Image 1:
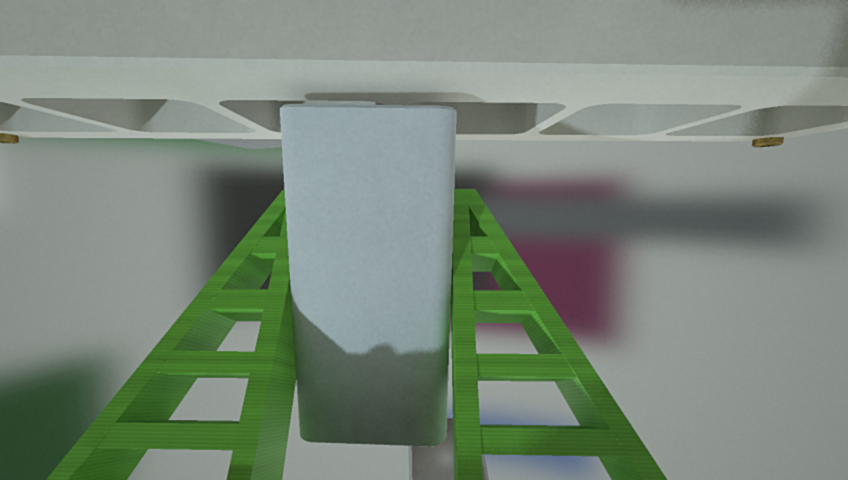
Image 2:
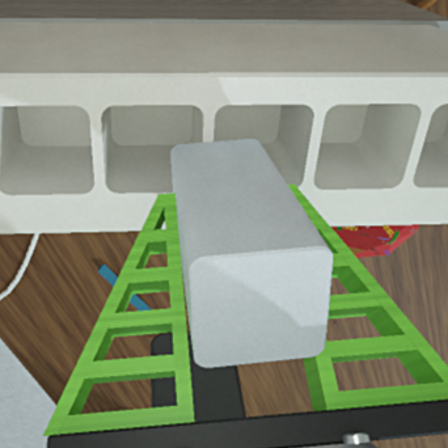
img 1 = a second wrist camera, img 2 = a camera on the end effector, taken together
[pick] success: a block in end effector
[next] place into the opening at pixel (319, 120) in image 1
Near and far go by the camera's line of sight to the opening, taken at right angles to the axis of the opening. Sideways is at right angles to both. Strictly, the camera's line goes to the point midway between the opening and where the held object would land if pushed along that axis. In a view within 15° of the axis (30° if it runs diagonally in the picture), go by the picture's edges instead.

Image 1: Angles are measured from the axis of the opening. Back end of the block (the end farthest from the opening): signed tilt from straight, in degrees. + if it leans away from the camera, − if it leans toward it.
5°
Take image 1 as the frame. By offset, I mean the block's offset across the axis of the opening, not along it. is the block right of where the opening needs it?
yes
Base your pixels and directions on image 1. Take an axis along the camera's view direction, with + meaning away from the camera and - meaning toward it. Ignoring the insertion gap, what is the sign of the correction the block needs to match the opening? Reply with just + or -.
+
